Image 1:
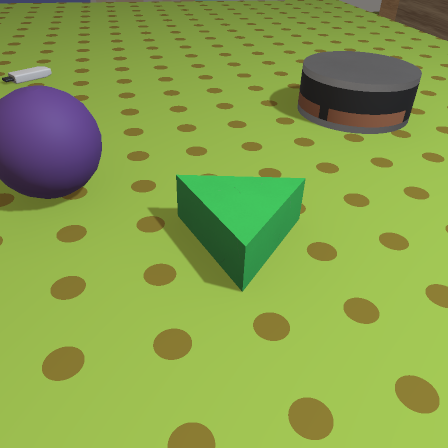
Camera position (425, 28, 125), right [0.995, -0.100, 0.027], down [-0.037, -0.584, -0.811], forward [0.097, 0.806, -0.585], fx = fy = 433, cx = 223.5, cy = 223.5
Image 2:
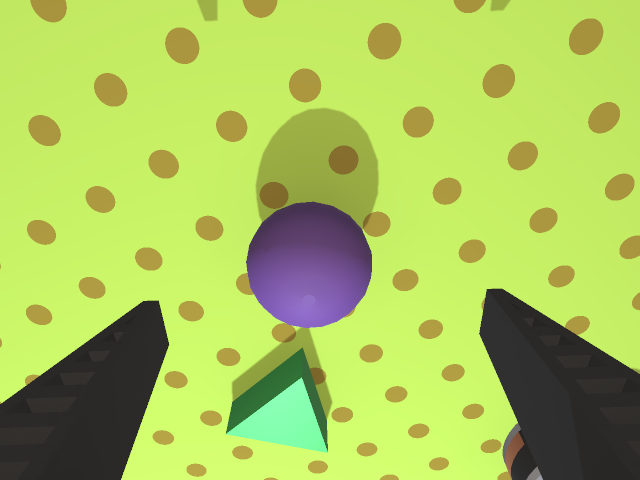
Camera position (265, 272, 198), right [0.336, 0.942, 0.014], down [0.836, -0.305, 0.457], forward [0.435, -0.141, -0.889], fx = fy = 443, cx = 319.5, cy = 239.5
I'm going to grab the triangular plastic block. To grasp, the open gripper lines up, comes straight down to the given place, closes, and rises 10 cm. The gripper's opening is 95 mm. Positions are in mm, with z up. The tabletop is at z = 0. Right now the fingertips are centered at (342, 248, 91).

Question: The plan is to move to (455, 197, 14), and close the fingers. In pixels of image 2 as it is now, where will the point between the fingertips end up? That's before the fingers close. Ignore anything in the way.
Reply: (303, 409)

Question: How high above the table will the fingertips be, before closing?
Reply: 14 mm

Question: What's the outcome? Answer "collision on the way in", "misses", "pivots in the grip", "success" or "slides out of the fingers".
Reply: success

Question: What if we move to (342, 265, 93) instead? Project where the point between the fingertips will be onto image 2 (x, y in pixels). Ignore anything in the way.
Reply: (380, 303)
